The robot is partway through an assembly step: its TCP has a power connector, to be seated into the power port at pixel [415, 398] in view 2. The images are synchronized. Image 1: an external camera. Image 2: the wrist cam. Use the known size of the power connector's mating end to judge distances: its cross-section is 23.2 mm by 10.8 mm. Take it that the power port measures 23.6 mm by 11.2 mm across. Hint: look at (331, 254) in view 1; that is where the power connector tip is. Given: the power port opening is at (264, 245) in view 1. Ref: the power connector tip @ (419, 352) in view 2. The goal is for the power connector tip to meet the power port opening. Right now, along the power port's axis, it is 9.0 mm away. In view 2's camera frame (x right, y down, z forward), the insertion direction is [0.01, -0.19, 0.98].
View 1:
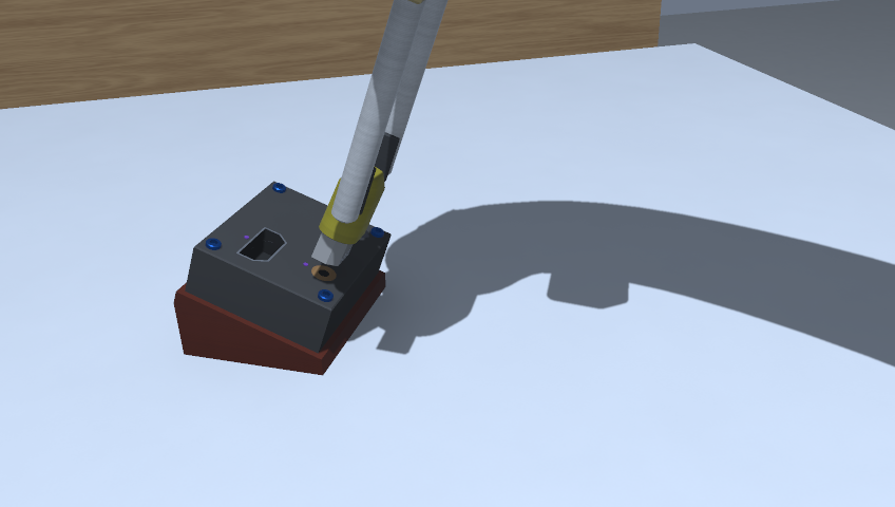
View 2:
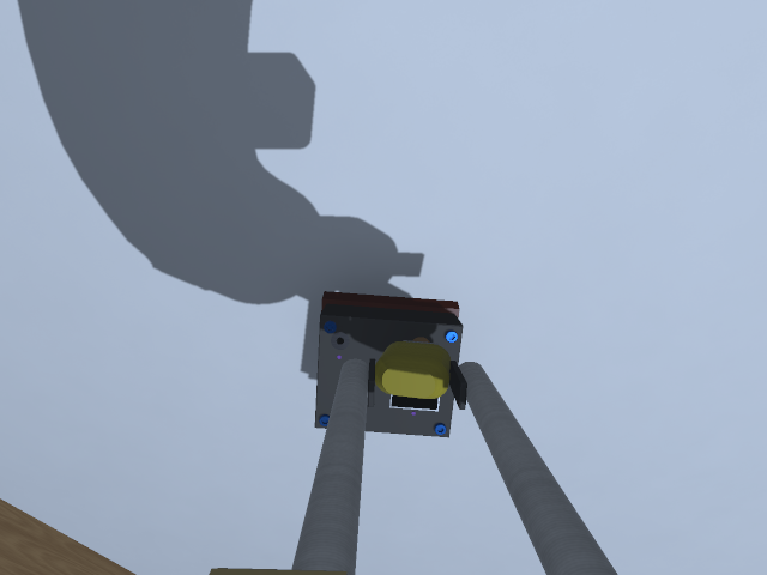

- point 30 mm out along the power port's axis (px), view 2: (421, 431)
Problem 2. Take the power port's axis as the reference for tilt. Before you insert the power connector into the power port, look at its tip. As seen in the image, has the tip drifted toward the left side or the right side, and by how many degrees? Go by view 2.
The right side, 11 degrees
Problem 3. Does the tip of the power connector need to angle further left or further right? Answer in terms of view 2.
Further left
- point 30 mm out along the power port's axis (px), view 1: (279, 185)
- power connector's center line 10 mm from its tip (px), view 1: (340, 234)
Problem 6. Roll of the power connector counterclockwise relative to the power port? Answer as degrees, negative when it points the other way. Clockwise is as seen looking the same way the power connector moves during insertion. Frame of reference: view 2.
3
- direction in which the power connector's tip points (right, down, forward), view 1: [-0.42, 0.85, 0.32]
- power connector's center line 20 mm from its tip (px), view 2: (414, 366)
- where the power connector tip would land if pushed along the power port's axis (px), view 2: (418, 345)
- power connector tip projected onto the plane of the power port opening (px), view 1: (326, 272)
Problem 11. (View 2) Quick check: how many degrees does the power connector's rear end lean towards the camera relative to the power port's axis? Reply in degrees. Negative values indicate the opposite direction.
7
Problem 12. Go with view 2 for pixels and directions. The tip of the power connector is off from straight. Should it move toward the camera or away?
toward
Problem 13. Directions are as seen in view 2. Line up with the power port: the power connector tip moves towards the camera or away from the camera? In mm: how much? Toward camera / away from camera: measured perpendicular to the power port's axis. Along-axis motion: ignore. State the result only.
27.2 mm away
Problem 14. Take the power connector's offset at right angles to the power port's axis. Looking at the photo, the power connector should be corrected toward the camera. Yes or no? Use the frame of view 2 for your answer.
No
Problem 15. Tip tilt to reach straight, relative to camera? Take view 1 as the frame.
11° away from the camera.
